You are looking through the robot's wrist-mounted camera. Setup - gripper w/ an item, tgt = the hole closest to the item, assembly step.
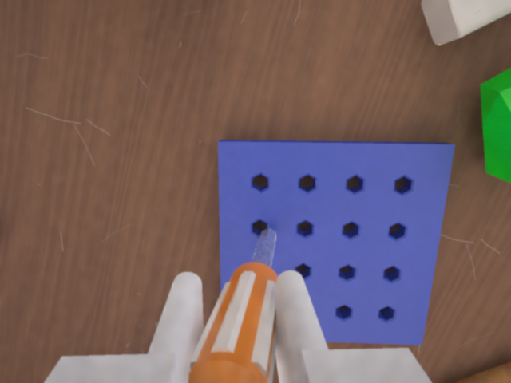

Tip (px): [269, 235]
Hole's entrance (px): [259, 228]
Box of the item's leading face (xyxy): [261, 227, 276, 242]
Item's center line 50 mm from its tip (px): [249, 306]
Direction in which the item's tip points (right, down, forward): [0.14, -0.23, 0.96]
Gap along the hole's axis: 3 mm
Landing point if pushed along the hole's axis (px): [269, 232]

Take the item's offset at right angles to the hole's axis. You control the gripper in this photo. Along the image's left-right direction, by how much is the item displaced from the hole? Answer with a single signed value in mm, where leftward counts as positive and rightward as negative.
-4 mm

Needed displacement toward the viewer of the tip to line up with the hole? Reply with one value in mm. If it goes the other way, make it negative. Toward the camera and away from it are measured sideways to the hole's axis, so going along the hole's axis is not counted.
2

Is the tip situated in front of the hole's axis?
No

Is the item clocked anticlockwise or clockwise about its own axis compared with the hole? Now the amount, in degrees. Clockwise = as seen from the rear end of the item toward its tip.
0°

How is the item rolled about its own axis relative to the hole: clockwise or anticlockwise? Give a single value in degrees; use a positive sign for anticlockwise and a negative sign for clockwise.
0

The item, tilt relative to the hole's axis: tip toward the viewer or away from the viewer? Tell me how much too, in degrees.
Away, 1°

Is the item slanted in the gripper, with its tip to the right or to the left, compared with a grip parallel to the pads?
Right
